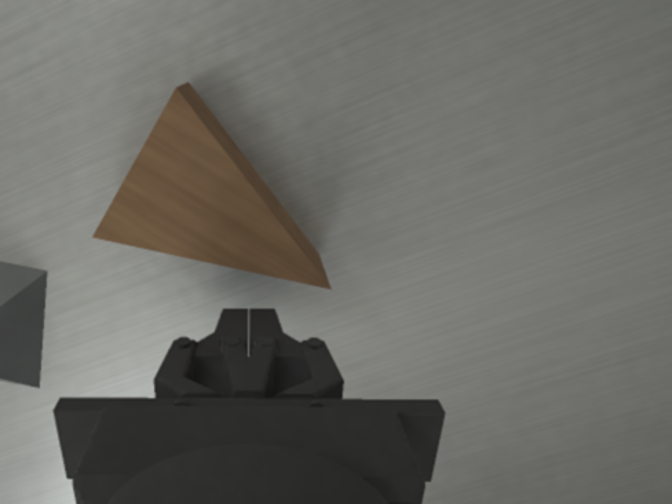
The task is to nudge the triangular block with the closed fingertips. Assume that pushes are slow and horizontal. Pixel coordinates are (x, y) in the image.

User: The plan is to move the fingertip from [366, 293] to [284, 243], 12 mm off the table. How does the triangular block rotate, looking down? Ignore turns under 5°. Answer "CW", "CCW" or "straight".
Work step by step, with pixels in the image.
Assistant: In the image, it goes mostly left.
The center of mass is at [206, 197].
The push's line passes through the center of mass.
Pushing left, through the center of mass, slides it with almost no turn.
Answer: straight
